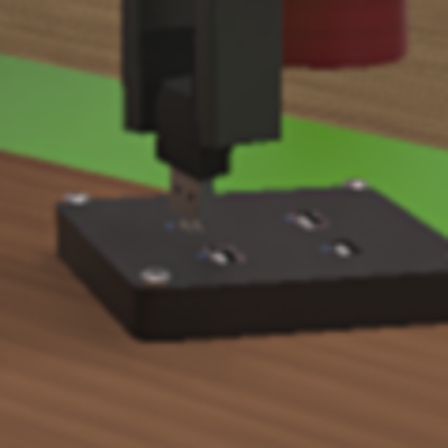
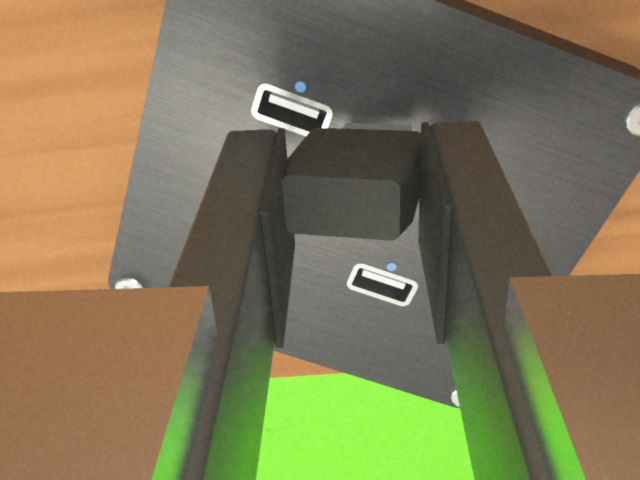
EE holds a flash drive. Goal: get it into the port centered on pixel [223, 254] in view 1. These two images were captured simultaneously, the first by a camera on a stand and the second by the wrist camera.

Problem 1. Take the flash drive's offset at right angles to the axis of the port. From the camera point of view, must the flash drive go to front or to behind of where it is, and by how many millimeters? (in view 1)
To front, 14 mm

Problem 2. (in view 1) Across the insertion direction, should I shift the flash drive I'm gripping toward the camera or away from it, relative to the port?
I should shift it toward the camera.

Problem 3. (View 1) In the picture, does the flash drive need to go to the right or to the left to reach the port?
It needs to go to the right.

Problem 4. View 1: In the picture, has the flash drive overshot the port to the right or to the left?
It has overshot to the left.

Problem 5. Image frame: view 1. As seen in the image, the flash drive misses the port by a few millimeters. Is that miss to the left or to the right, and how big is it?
To the left, 8 mm

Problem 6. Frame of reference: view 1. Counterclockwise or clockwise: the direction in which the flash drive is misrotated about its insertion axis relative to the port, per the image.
counterclockwise

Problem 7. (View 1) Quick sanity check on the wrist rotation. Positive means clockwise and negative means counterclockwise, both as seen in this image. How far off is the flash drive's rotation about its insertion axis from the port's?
-22°

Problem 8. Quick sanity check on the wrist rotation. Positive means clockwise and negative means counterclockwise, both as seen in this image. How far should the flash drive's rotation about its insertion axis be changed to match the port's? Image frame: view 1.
22°

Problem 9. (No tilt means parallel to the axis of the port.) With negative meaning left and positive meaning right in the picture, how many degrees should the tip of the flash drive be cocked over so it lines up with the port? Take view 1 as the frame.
2°

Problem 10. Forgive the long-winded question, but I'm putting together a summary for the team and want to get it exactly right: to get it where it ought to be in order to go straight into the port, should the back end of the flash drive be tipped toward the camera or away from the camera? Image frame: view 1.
Away

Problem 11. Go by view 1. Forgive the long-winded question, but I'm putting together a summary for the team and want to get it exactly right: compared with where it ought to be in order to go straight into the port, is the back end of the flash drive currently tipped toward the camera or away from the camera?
Toward

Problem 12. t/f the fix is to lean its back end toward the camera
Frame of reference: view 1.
false
